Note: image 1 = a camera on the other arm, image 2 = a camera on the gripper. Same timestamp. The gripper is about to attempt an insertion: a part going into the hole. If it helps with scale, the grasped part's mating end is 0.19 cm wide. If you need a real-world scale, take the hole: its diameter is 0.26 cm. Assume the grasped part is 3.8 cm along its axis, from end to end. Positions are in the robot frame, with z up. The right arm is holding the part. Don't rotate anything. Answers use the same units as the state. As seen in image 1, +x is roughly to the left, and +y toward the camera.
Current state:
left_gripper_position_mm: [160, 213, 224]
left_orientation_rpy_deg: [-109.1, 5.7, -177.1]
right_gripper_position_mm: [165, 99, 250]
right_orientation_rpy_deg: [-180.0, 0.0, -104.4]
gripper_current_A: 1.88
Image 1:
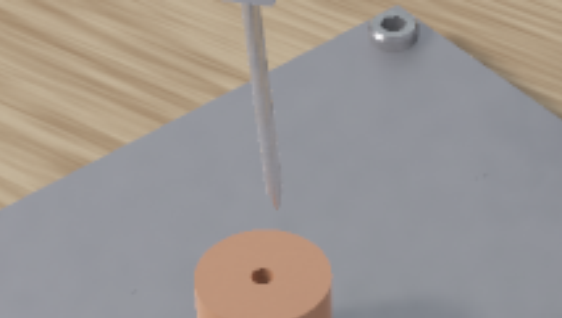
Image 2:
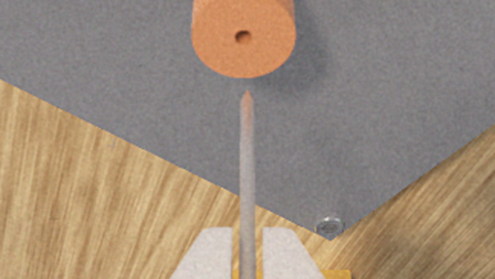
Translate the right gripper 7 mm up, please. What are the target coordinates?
[165, 99, 257]
